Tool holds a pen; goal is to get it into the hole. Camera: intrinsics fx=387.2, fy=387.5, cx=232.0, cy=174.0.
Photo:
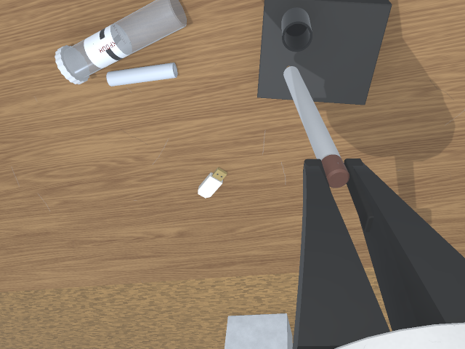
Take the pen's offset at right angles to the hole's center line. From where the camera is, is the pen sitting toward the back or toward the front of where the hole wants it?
back

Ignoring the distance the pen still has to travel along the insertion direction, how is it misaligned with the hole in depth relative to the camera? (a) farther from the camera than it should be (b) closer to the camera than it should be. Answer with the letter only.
a

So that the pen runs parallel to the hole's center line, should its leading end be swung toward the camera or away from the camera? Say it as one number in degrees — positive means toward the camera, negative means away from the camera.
0

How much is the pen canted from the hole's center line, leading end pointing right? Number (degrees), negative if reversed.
-8

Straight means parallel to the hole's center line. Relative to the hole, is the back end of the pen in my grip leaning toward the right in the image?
Yes

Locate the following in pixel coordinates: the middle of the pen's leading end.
[287, 66]

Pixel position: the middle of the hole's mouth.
[297, 37]

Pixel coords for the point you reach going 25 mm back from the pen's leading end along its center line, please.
[293, 80]

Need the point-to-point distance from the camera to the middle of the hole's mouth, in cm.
29.6 cm

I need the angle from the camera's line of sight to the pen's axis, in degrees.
24

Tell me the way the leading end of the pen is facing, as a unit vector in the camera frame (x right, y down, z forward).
[-0.05, -0.60, 0.80]

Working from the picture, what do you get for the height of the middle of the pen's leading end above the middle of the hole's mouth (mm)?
11.8

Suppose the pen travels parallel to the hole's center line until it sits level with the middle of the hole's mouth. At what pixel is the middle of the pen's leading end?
[287, 59]

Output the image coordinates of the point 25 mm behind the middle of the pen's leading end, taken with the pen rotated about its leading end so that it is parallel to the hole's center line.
[288, 81]
